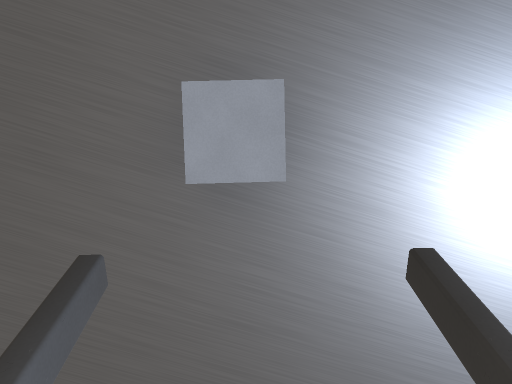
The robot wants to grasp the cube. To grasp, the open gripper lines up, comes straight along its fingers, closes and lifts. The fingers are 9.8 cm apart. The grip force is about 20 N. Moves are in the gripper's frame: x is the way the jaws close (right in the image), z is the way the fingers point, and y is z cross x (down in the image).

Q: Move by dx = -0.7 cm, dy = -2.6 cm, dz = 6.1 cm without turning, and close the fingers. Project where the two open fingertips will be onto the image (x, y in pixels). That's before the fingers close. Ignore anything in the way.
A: (126, 145) and (346, 141)

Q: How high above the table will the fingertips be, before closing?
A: 4.6 cm

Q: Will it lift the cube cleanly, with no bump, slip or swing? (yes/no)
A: no

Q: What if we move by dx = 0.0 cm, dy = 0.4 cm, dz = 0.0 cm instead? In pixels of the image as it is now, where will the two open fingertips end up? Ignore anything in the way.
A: (109, 279) and (403, 273)

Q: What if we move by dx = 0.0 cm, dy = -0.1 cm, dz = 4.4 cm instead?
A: (139, 213) and (368, 209)
